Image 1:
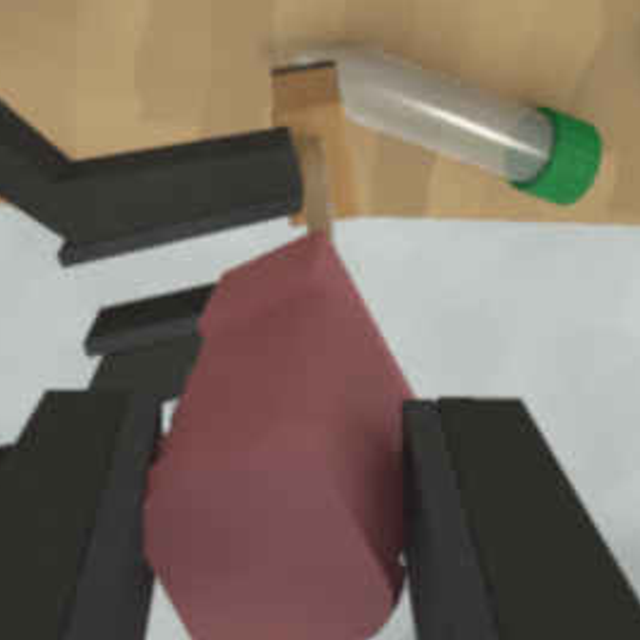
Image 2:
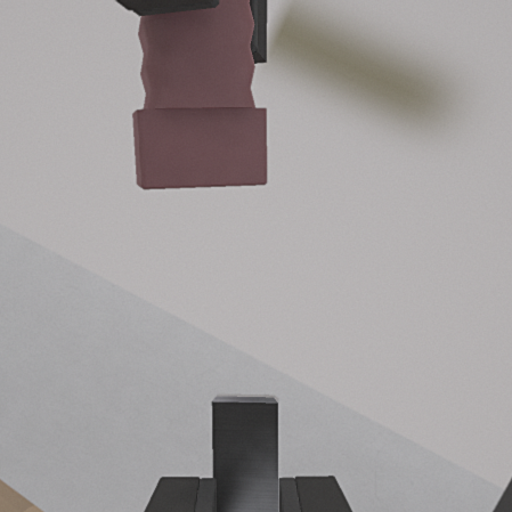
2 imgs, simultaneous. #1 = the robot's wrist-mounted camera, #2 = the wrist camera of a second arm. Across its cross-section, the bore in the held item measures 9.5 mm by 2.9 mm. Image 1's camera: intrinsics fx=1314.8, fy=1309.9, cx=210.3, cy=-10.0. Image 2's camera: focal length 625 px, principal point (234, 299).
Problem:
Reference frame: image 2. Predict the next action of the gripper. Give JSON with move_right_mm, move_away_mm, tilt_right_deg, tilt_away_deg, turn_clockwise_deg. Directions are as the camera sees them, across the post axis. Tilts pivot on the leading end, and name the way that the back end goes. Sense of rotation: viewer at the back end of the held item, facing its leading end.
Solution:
{"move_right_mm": 5.9, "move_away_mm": 0.0, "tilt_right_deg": 1, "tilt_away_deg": 7, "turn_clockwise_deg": 19}
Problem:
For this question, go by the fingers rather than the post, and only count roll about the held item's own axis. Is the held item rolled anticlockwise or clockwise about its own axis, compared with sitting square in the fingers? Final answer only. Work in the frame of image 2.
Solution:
Anticlockwise
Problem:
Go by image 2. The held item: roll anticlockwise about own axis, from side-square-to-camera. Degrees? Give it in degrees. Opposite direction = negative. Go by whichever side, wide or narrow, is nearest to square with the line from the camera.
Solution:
10
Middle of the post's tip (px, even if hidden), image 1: (327, 281)
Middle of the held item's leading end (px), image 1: (318, 338)
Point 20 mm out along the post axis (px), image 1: (334, 360)
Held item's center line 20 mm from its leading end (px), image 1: (287, 461)
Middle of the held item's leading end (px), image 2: (200, 185)
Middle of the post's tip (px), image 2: (245, 395)
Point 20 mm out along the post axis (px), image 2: (244, 251)
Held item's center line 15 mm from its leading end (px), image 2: (195, 67)
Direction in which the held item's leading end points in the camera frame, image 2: [0.03, 0.97, 0.23]
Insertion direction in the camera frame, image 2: [0.01, 0.99, 0.11]
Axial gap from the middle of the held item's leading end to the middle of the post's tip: 2.89 cm
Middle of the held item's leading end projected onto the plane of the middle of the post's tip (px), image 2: (203, 396)
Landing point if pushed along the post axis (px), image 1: (310, 228)
